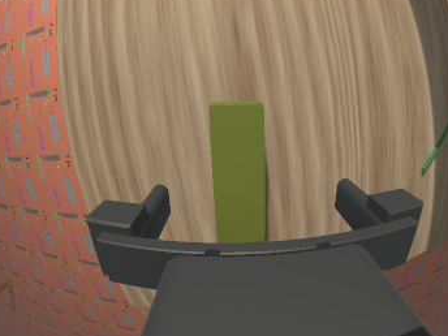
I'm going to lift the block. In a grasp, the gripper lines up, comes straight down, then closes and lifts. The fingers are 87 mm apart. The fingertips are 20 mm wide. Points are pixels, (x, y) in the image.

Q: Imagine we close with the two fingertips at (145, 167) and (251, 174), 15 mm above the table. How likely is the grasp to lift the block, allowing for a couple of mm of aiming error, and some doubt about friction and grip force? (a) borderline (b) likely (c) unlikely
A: c
